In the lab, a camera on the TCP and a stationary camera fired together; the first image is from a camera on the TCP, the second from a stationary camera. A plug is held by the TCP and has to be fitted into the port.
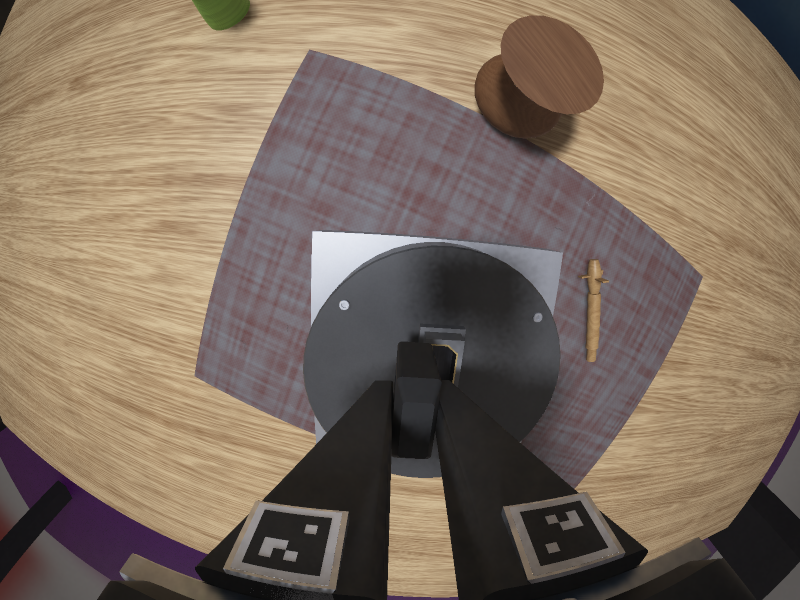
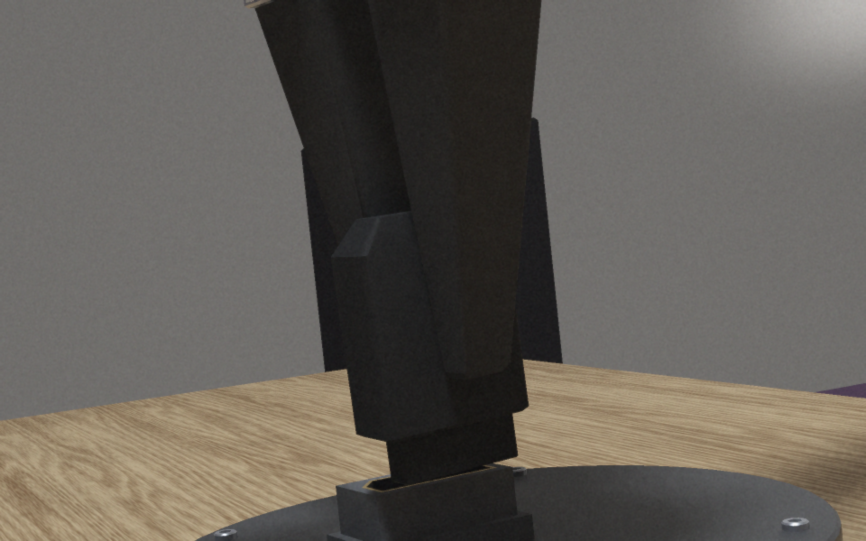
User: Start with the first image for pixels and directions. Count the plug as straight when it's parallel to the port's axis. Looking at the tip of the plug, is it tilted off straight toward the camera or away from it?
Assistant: Away
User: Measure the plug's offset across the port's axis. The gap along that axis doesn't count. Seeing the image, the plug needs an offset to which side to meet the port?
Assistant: The right
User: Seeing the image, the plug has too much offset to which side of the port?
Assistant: The left
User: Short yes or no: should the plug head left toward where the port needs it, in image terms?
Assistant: No
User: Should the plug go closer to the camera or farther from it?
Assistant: Farther
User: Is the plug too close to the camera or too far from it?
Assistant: Too close
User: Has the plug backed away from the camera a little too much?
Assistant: No
